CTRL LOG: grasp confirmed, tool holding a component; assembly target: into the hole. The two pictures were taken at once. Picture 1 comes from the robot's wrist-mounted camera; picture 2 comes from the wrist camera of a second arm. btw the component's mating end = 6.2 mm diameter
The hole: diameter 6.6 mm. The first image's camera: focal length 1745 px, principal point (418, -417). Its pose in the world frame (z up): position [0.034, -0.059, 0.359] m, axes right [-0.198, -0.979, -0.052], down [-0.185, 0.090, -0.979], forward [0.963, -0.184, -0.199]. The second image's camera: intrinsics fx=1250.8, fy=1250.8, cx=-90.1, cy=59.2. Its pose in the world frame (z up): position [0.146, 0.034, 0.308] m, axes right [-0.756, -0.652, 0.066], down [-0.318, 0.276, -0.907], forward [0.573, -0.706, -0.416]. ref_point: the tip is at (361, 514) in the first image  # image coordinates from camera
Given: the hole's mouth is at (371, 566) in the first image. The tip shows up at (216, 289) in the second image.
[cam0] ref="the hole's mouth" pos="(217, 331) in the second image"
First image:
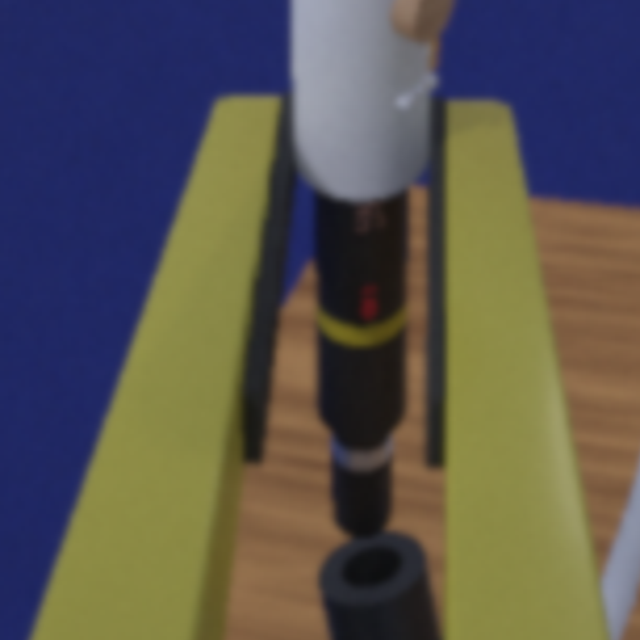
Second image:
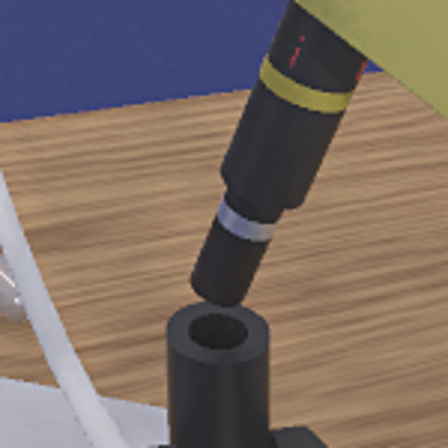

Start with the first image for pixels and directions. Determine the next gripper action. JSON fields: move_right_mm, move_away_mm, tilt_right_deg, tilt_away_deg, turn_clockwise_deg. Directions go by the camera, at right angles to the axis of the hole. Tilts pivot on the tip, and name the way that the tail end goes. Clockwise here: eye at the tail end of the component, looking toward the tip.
{"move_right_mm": 0.0, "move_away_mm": -0.1, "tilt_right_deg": -8, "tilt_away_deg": 17, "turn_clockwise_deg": 0}

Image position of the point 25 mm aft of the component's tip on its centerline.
(361, 322)

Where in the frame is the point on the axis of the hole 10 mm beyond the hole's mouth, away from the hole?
(353, 475)

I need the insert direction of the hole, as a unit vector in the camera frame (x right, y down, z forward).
[0.18, 0.98, 0.09]

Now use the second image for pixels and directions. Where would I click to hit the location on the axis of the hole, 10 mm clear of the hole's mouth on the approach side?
(216, 256)

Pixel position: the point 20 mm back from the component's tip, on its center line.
(280, 140)

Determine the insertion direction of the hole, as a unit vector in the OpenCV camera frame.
[0.11, 0.91, 0.41]

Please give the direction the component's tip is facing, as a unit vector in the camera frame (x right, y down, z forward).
[-0.21, 0.85, 0.48]

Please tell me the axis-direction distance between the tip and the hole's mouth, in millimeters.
5.6

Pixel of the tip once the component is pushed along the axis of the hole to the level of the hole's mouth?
(216, 330)

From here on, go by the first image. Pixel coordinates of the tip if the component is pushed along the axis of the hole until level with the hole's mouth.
(372, 565)

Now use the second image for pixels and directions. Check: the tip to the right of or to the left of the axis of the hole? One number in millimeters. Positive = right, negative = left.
-0.1
